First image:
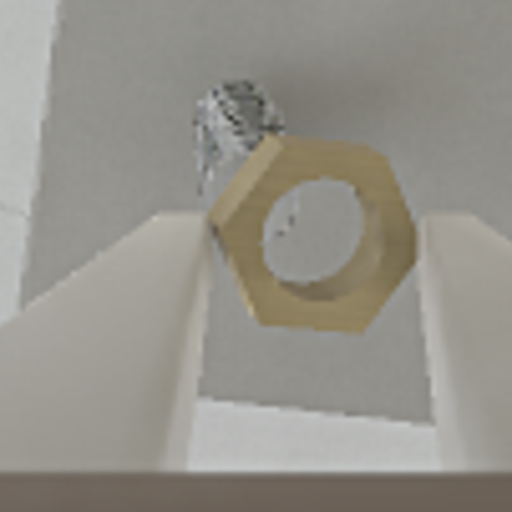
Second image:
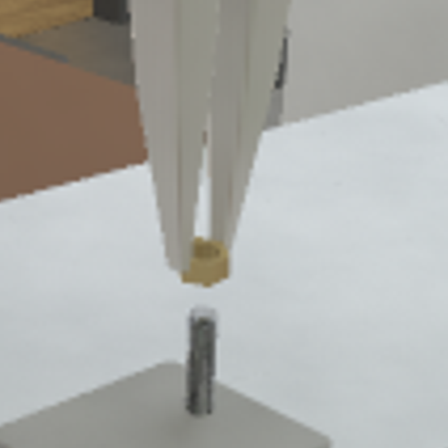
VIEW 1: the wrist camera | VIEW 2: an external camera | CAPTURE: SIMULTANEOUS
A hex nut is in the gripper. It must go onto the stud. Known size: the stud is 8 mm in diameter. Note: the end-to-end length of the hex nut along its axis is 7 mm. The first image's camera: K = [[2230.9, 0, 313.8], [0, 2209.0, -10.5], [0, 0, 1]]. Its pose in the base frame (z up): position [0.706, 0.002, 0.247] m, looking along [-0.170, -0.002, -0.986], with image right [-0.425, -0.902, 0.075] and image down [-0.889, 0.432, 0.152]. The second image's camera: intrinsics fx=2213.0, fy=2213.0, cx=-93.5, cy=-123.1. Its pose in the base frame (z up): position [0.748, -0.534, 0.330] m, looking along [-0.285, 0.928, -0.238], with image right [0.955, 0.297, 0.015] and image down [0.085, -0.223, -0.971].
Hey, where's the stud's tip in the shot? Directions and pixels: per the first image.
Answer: [251, 197]
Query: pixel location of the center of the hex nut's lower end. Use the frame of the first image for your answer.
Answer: [304, 224]
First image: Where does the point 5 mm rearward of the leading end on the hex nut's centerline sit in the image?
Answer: [318, 235]
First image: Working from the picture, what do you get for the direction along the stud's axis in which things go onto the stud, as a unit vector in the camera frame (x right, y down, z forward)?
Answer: [-0.07, -0.15, 0.99]
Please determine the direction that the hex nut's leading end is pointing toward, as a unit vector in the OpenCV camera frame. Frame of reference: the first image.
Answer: [-0.20, -0.07, 0.98]
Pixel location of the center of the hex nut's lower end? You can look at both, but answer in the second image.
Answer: [202, 273]
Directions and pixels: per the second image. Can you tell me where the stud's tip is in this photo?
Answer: [203, 312]
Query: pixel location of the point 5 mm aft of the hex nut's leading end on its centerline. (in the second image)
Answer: [202, 256]
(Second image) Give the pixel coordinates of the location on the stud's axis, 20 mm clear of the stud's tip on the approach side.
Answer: [207, 242]
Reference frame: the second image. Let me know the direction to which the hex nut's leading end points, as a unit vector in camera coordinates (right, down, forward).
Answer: [0.01, 0.92, 0.38]
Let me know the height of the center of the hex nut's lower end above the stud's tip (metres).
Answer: 0.0126
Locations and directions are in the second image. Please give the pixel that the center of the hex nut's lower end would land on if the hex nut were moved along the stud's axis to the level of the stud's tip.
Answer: [199, 317]
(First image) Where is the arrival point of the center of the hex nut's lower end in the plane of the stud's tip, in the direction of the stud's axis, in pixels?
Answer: [293, 183]
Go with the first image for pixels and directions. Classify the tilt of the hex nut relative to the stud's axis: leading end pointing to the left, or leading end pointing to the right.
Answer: Left
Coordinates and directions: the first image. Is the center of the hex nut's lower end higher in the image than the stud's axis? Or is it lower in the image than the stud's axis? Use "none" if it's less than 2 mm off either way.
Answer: none
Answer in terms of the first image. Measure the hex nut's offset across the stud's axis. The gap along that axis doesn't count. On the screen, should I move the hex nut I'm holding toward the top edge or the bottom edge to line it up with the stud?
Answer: bottom
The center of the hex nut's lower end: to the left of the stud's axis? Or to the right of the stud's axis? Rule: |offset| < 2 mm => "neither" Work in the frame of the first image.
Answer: Right
